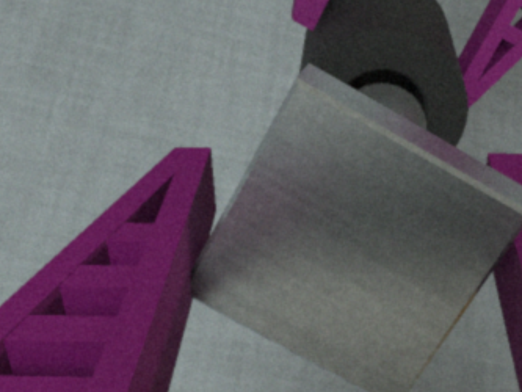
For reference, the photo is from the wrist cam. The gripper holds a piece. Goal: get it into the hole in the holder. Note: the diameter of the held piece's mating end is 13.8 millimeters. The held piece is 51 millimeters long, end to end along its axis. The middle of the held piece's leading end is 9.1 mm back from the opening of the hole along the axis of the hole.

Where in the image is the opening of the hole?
(381, 112)
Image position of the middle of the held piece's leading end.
(382, 124)
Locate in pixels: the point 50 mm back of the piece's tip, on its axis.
(349, 253)
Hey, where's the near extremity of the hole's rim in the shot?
(379, 72)
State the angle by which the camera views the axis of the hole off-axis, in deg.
27°
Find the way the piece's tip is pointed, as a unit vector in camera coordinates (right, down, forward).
[0.09, -0.30, 0.95]
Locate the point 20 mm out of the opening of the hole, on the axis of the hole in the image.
(384, 174)
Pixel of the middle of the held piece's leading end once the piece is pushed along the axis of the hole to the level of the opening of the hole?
(381, 98)
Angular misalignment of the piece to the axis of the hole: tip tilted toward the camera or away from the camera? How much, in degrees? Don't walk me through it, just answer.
Away, 14°
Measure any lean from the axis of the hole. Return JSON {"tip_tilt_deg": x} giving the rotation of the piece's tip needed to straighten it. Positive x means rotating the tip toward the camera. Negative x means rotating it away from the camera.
{"tip_tilt_deg": 14}
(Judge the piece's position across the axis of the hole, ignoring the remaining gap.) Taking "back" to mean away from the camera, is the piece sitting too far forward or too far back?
too far forward
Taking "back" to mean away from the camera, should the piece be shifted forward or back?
back
